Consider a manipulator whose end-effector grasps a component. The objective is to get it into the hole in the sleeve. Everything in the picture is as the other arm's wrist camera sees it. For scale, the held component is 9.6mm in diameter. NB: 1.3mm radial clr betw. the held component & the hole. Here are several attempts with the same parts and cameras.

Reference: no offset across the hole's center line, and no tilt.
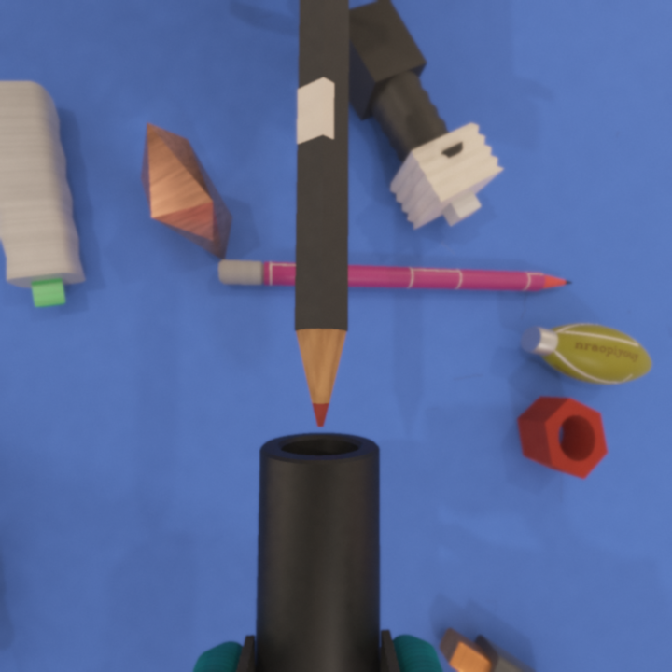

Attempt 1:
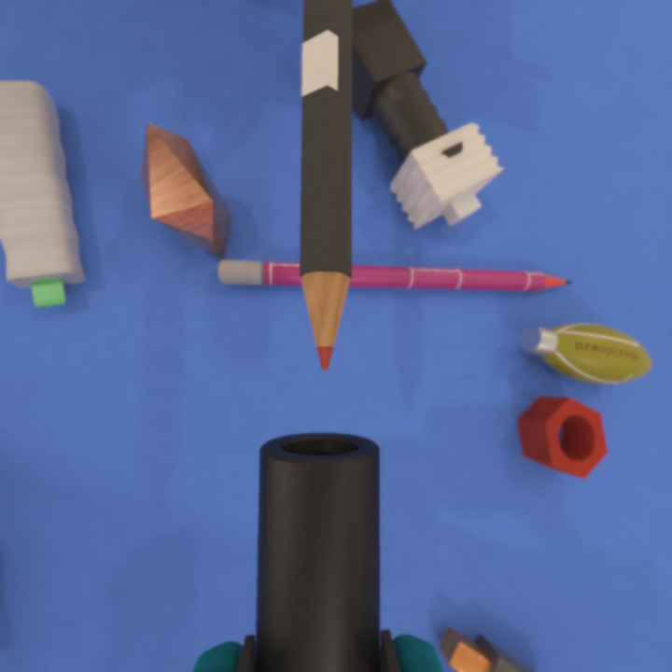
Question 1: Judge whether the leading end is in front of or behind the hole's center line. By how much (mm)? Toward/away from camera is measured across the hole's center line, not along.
1 mm behind

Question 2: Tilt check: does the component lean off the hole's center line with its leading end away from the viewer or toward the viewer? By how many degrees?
0°
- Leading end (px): (324, 369)
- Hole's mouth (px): (320, 443)
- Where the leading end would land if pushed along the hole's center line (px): (324, 442)

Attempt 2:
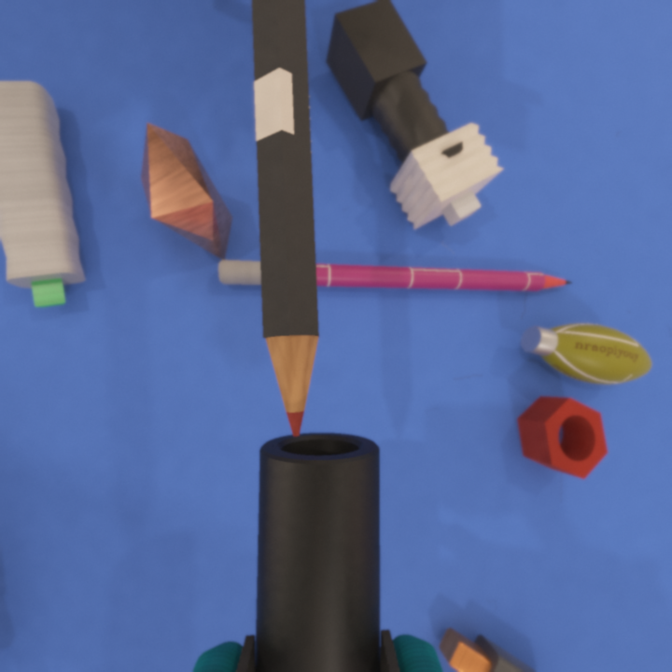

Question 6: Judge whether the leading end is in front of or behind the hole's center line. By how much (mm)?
1 mm in front

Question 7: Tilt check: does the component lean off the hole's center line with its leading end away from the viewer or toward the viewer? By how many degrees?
1° away
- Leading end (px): (296, 435)
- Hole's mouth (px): (320, 443)
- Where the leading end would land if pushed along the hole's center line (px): (296, 445)

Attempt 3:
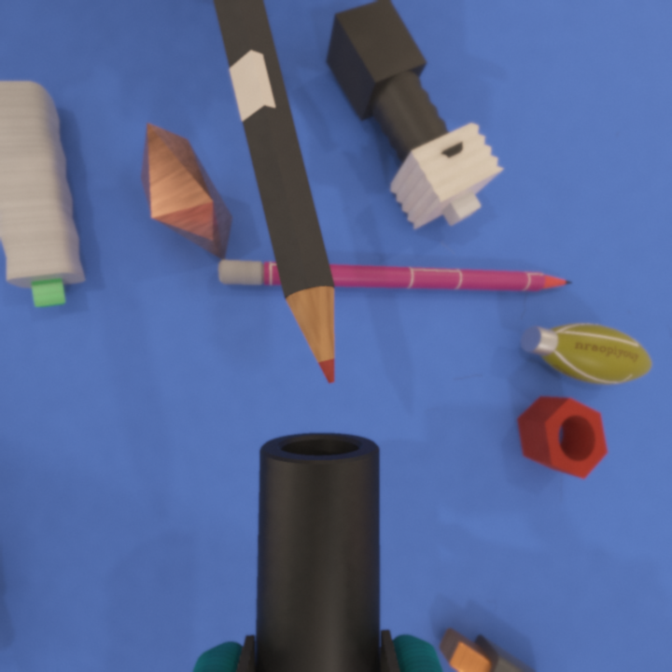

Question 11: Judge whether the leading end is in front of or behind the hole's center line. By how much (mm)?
1 mm behind

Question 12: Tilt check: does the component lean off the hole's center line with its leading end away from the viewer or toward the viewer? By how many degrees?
0°
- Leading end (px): (331, 382)
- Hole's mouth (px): (320, 443)
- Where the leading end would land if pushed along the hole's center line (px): (331, 441)
